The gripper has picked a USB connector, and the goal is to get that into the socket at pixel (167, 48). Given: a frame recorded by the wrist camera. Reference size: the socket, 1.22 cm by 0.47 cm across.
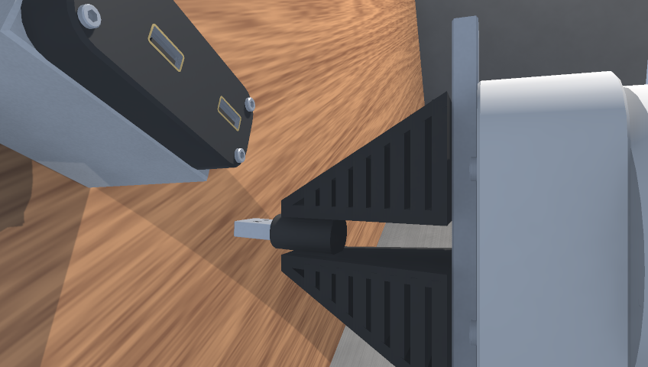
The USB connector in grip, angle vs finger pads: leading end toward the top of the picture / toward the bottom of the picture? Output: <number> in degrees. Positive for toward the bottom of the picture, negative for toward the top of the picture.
-3
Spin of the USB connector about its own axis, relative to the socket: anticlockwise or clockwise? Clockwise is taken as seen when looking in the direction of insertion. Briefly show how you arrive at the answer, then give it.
Across its leading end, its midline runs from [244, 234] to [244, 219]
Matched to the socket, that would run from [242, 234] to [246, 219]
So it's rolled about 24° anticlockwise
Answer: anticlockwise
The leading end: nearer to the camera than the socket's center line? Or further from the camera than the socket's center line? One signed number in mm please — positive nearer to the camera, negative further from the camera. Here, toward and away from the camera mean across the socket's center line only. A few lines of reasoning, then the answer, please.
Leading end at [244, 226], socket at [167, 48]
Gap along the axis ≈ 9.1 mm
Pushed straight in, it lands at [218, 227]
Its miss has a component of 29.5 px further from the camera
Scale that way ≈ 2.14 px/mm
Offset = 29.5 / 2.14 = 13.8 mm
Answer: -13.8
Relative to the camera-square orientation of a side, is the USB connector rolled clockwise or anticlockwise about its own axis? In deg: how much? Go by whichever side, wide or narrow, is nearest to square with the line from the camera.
8° anticlockwise
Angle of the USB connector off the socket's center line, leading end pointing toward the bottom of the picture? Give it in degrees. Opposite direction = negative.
-5
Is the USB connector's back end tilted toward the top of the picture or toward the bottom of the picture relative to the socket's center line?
down
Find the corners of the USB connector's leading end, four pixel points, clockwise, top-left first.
[233, 221], [254, 217], [254, 232], [233, 236]
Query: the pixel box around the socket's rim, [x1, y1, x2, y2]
[149, 25, 183, 70]
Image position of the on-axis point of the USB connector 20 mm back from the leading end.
[305, 232]
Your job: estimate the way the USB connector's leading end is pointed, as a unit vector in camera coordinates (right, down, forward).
[-0.93, -0.05, 0.35]
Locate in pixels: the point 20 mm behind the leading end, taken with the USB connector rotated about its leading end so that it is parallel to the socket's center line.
[306, 226]
